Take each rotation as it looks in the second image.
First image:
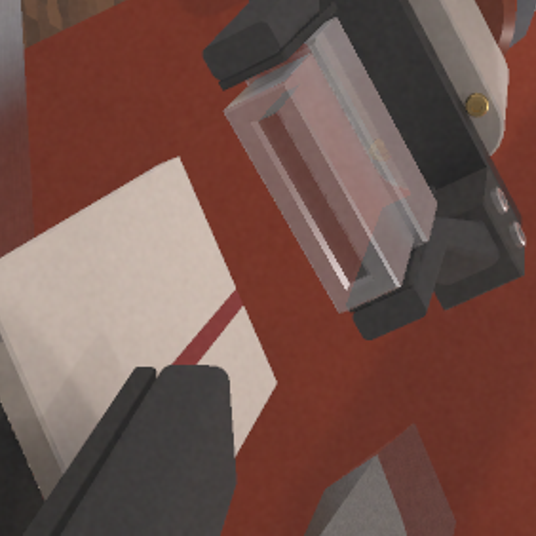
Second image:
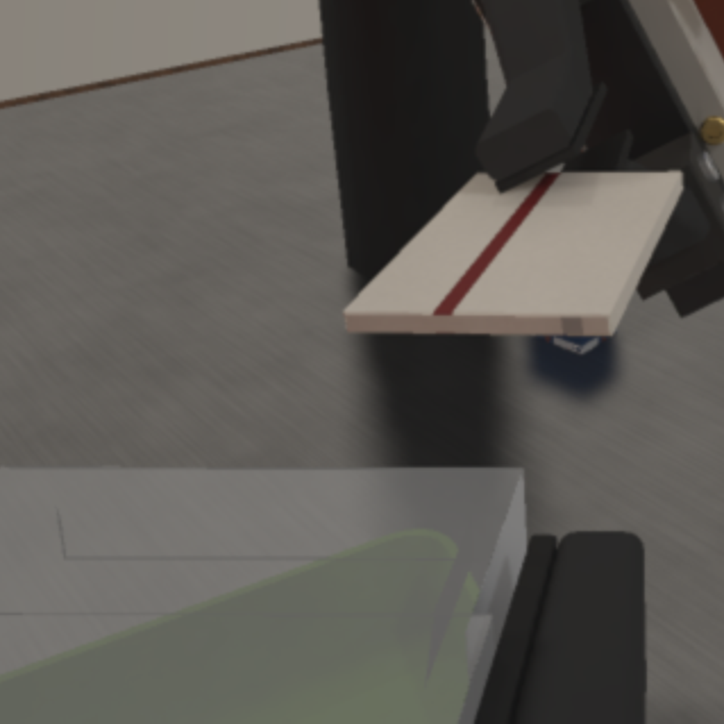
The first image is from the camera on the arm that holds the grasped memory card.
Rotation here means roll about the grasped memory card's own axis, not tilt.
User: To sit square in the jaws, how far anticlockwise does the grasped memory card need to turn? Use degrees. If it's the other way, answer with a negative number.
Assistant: 23.3
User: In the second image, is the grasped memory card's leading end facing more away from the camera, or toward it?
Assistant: Toward
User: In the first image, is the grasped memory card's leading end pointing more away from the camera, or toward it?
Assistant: Away
